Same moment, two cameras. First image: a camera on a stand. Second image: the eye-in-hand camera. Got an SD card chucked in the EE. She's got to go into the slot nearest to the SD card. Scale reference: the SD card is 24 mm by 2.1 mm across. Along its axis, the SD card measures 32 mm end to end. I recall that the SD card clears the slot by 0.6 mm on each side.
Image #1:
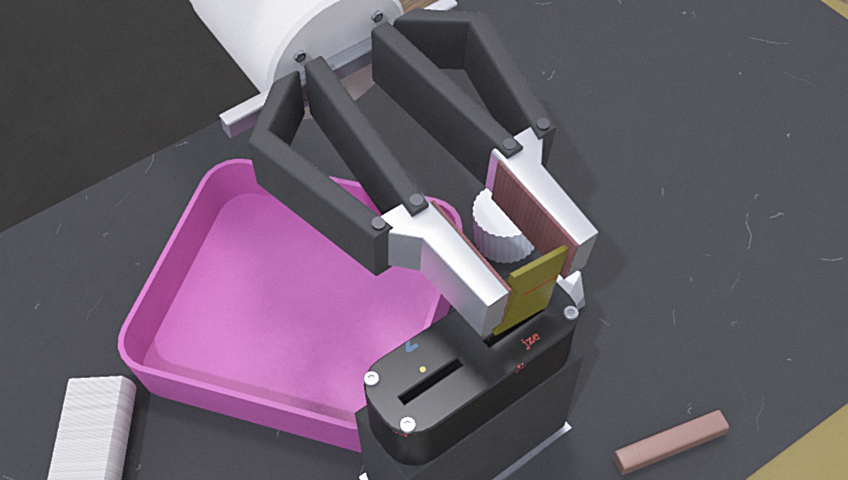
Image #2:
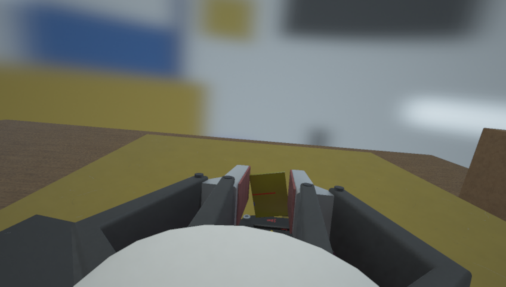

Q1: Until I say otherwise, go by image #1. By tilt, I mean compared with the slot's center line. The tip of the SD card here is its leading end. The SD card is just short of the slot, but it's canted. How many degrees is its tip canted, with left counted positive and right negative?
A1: +7°
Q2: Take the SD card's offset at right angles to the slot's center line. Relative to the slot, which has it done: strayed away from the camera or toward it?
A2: toward
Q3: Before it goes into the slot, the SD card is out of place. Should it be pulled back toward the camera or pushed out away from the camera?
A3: Pushed out
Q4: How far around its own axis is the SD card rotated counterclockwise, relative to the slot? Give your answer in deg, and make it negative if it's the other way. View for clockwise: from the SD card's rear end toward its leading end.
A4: 0
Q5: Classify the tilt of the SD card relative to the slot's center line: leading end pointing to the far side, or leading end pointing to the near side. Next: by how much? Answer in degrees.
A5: Near side, 7°
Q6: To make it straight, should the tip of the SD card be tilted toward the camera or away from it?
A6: The tip should be tilted 7° away from the camera.
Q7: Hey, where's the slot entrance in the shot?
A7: [513, 324]
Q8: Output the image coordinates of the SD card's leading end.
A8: [519, 318]
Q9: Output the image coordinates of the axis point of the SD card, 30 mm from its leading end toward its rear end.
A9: [538, 264]
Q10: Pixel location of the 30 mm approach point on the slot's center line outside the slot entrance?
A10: [519, 278]
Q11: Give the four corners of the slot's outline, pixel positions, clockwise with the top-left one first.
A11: [483, 339], [537, 303], [543, 309], [489, 346]
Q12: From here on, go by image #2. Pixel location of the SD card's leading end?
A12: [272, 216]
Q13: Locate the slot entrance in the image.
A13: [271, 227]
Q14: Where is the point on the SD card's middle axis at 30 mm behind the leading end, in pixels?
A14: [267, 175]
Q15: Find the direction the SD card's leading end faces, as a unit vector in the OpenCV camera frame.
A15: [0.14, 0.97, 0.22]
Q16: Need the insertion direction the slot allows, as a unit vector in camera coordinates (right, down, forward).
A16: [-0.03, 0.97, 0.24]
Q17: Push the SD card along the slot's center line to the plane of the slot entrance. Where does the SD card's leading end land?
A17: [272, 225]
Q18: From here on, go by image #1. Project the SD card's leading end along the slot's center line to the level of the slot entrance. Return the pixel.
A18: [518, 329]
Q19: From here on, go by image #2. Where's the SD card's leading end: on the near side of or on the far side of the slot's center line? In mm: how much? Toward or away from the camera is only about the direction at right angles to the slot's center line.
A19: Far side, 3 mm
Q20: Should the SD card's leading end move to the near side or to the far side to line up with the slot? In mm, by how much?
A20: Near side, 3 mm
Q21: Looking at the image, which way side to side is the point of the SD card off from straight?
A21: Right
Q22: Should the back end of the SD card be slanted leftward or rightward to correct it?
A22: It should be slanted rightward.
